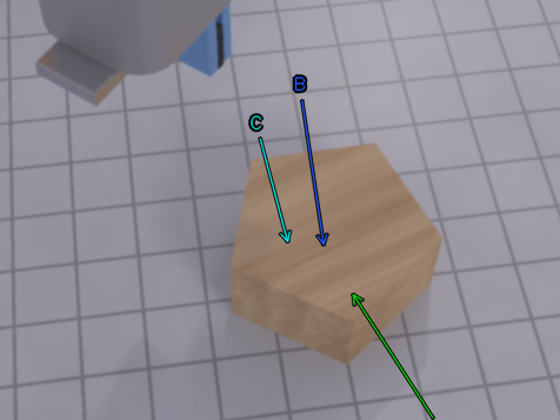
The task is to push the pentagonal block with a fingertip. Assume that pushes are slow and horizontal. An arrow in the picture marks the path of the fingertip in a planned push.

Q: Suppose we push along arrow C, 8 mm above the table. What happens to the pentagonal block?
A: It slides, and turns counterclockwise by about 30° (seen from above).
